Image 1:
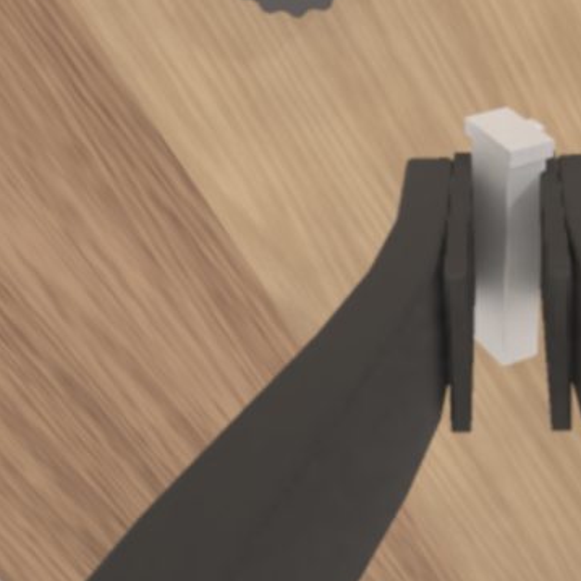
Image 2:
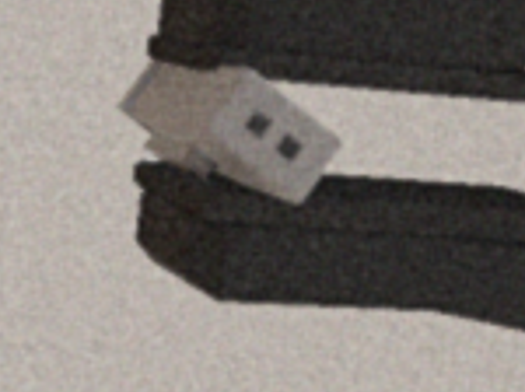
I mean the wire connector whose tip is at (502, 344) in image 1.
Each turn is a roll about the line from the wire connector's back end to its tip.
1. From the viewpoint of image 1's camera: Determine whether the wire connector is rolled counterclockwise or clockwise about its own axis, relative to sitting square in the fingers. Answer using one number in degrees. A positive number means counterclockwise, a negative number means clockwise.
+32

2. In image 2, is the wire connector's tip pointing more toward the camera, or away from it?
toward

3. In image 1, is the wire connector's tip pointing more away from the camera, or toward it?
away
